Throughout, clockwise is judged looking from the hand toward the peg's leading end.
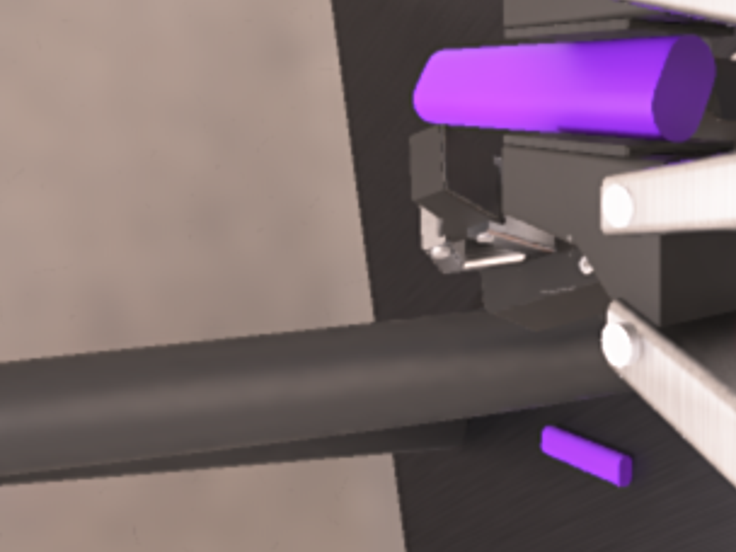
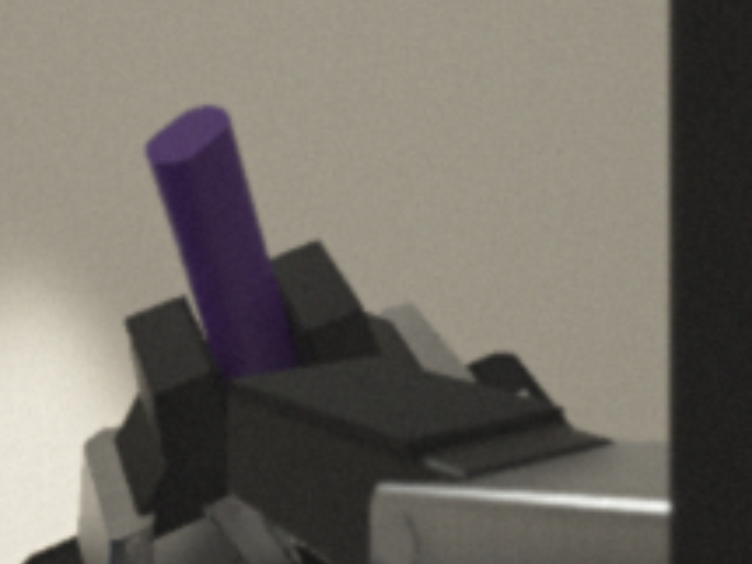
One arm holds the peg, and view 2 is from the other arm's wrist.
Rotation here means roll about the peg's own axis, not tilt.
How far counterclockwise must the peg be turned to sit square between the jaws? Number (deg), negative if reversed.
27
